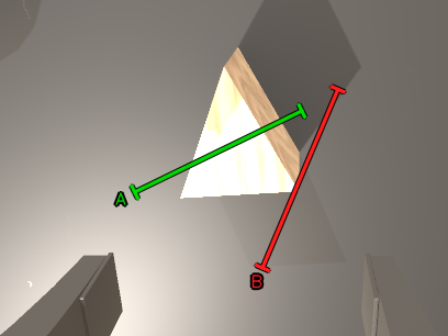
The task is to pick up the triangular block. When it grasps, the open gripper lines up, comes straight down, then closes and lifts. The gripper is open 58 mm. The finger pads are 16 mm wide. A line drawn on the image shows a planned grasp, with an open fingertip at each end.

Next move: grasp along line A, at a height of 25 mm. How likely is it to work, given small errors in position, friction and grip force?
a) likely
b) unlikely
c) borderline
a
